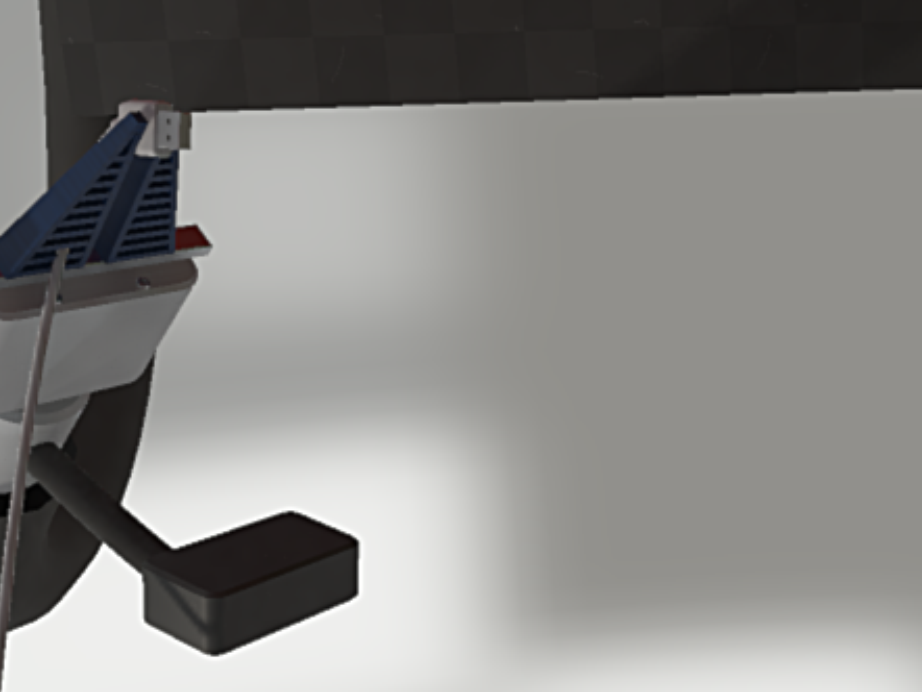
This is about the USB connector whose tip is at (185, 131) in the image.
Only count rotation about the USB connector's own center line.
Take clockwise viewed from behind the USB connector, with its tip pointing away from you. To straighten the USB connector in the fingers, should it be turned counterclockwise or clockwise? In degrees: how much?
9° clockwise
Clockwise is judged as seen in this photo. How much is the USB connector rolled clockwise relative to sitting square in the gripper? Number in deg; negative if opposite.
+9
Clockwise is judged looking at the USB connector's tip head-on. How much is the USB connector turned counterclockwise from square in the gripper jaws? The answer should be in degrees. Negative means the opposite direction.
-9
